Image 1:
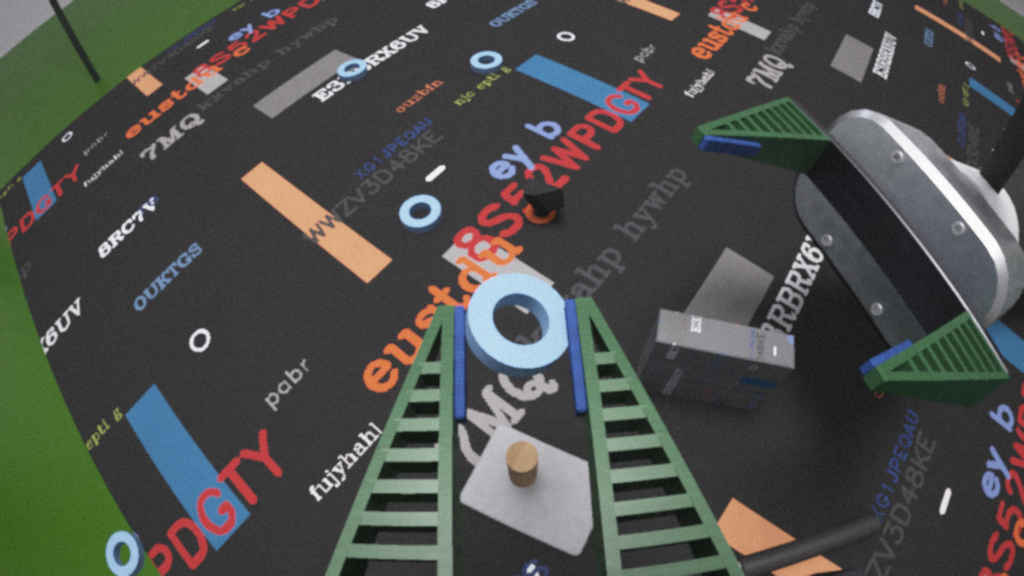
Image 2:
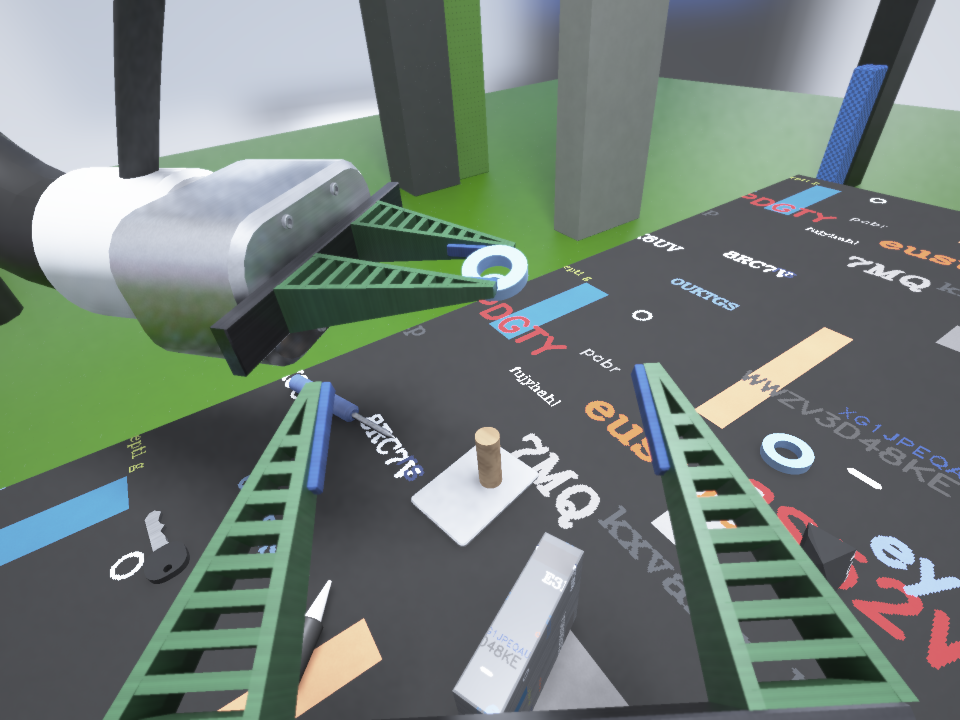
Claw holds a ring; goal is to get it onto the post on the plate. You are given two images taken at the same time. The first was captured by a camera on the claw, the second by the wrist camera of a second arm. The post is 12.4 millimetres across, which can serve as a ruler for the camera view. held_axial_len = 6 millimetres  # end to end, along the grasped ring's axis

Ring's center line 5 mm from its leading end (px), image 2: (494, 268)
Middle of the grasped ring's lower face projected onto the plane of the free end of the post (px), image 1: (521, 434)
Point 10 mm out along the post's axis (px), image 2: (485, 421)
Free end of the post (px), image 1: (521, 456)
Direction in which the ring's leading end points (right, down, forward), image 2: [0.14, 0.59, 0.79]

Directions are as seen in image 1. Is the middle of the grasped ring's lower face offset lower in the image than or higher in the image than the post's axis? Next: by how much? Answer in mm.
9 mm higher
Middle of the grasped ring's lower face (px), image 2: (496, 278)
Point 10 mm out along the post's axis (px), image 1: (521, 450)
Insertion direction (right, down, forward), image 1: [0.03, 0.53, 0.85]
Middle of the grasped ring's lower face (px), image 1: (515, 329)
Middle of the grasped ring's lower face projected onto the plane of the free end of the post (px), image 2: (504, 439)

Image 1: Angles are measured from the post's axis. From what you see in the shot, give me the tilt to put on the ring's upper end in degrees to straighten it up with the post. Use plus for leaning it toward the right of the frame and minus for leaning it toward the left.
-16°

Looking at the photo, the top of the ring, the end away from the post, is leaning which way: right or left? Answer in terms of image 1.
right
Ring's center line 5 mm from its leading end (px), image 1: (520, 319)
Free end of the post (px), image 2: (487, 435)

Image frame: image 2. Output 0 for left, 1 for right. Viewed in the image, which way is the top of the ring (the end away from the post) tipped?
0

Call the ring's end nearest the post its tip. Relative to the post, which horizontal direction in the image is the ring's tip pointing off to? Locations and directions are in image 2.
Right

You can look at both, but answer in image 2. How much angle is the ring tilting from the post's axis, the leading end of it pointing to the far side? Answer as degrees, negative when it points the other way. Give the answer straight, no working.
15
